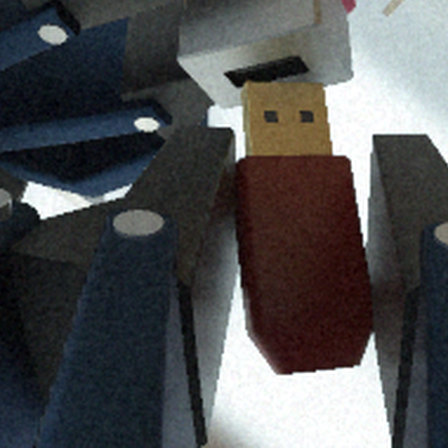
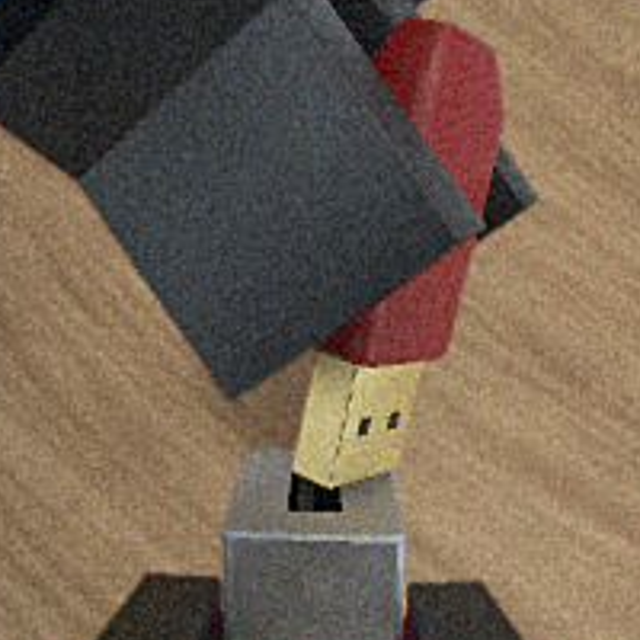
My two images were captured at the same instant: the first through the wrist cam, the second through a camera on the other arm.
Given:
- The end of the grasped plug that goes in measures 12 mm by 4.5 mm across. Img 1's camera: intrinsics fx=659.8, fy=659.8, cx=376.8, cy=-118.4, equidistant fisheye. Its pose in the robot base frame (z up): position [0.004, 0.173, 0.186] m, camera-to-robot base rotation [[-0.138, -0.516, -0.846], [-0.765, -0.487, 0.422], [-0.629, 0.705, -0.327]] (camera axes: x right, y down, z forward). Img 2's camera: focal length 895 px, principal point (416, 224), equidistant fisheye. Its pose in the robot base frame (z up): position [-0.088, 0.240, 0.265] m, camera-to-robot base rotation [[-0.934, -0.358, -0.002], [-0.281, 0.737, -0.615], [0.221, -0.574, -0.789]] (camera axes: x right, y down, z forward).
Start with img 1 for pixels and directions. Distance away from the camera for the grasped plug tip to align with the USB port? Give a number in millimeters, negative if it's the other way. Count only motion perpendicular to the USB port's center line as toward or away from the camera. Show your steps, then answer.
Img 1: tip at (282, 87), USB port at (266, 72)
Img 2: tip at (345, 471), USB port at (315, 487)
Let g be the gap along the axis, d the offset away from img 1's camera, and s the offset to the right in img 1
s ≈ 2.3 mm
In img 1 it looks 2.2 mm out along the axis: 0.82 g + 0.57 d - 0.01 s = 2.2
In img 2 it looks 2.8 mm across the axis (right is positive): 0.91 d + 0.41 s = 2.8
Solving: g = 1.3 mm, d = 2.0 mm
Final answer: -2.0

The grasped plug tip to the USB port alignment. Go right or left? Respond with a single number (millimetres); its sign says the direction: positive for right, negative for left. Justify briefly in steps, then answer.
Tip at (282, 87), USB port at (266, 72)
Gap along the axis ≈ 1.3 mm
Pushed straight in, it lands at (282, 80)
Its miss has a component of 15.6 px right
Scale that way ≈ 6.68 px/mm
Offset = 15.6 / 6.68 = 2.3 mm
Final answer: -2.3

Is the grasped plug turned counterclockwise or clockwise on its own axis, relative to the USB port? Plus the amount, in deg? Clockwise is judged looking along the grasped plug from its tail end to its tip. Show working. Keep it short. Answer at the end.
Across its tip, its midline runs from (242, 86) to (320, 87)
Matched to the USB port, that would run from (246, 95) to (319, 78)
So it's rolled about 35° clockwise
Final answer: clockwise, 35 degrees

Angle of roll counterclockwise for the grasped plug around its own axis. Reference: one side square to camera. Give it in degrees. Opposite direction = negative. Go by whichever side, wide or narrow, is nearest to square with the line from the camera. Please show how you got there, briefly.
Across its tip, its midline runs from (242, 86) to (320, 87)
Square to the camera, that would run from (242, 90) to (321, 83)
So it's rolled about 15° clockwise
Final answer: -15

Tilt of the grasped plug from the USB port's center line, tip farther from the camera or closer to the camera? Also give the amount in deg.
closer, 10 degrees

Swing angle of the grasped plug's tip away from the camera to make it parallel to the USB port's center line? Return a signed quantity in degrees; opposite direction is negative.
10

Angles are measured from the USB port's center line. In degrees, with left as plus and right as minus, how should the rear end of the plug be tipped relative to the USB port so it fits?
+5°

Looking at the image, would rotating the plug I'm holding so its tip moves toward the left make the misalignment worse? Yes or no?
Yes

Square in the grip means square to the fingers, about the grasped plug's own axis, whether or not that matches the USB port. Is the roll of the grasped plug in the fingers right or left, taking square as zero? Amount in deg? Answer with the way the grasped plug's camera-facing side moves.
right, 14 degrees

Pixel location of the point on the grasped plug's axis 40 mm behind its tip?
(315, 357)

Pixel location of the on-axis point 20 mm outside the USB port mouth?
(266, 194)

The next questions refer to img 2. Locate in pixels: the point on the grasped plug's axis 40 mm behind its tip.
(446, 54)

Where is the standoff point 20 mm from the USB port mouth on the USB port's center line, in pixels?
(320, 276)

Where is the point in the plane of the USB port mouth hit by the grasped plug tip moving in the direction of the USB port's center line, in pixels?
(345, 483)

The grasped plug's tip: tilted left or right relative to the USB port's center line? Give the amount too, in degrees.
left, 11 degrees

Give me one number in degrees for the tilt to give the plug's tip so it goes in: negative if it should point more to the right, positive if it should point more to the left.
-11°
